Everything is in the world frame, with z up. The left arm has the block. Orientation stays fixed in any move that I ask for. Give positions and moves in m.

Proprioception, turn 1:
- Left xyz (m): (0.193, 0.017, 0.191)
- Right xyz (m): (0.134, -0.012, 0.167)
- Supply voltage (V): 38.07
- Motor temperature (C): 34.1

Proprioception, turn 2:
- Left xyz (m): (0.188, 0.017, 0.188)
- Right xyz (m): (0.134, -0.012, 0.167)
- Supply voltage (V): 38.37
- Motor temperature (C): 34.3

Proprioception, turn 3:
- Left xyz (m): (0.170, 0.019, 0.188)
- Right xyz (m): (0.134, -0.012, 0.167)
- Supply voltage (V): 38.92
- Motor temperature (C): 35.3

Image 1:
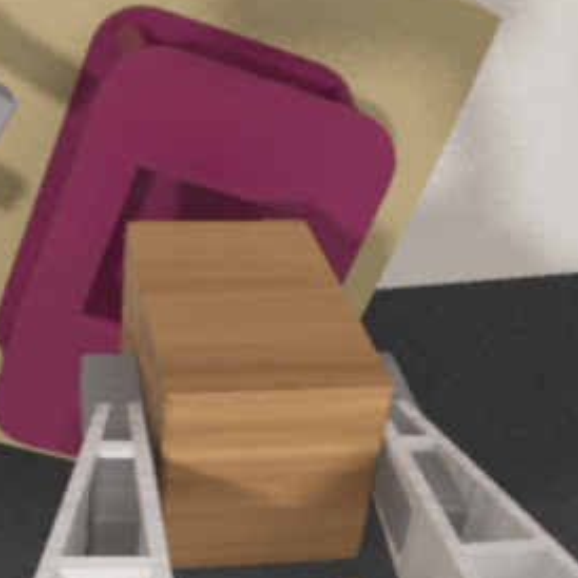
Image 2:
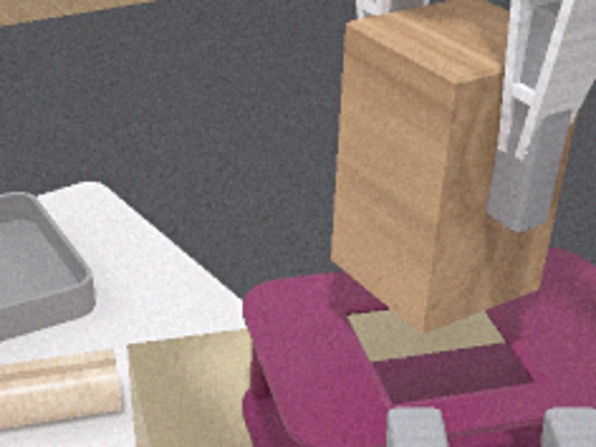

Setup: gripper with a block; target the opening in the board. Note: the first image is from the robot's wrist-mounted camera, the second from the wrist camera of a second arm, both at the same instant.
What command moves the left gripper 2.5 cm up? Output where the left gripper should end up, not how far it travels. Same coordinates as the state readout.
(0.170, 0.019, 0.213)

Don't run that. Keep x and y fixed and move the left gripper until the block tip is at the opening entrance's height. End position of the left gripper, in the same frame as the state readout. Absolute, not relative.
(0.170, 0.019, 0.171)

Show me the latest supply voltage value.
38.92 V
